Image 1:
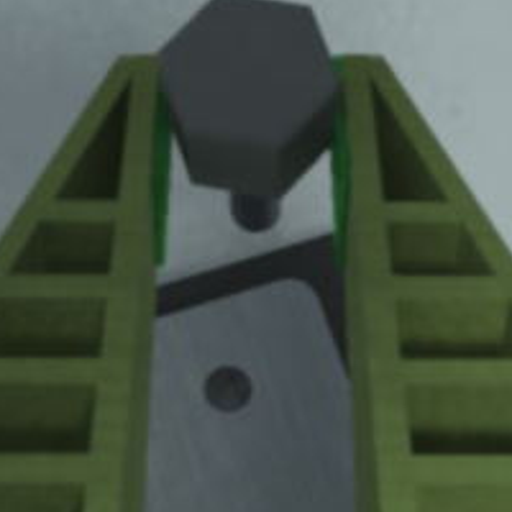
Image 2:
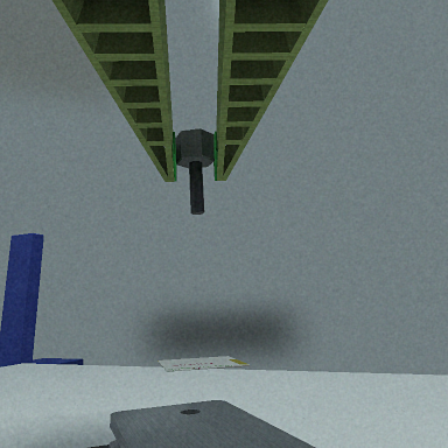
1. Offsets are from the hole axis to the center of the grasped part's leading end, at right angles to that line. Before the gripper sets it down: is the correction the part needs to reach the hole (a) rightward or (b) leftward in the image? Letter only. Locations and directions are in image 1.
b
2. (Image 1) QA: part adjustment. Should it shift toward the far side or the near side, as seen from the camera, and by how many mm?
Far side, 1.2 mm
